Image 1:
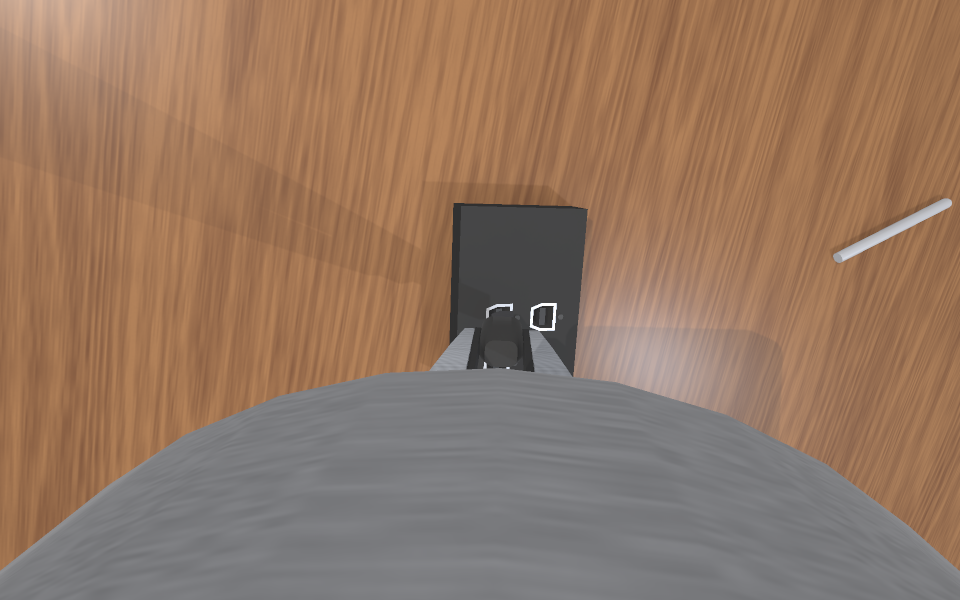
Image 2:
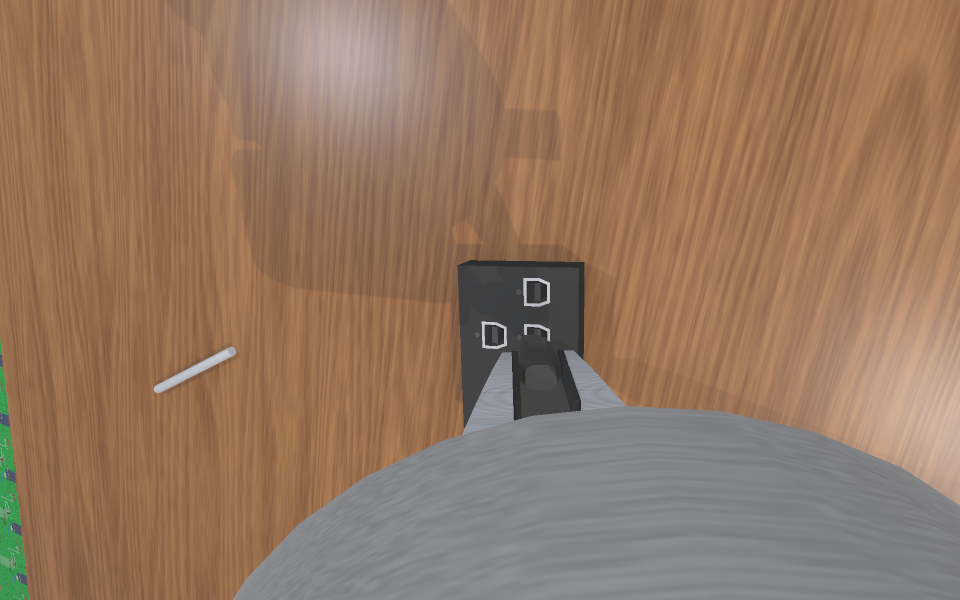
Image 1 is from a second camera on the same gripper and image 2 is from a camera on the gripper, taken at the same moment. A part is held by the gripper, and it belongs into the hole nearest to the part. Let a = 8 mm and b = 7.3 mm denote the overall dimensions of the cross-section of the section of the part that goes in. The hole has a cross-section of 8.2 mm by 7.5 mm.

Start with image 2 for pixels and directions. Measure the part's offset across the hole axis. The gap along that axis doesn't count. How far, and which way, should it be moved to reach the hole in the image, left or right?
0.9 mm left

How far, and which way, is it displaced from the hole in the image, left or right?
0.9 mm right

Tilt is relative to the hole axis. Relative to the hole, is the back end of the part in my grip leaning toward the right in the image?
Yes
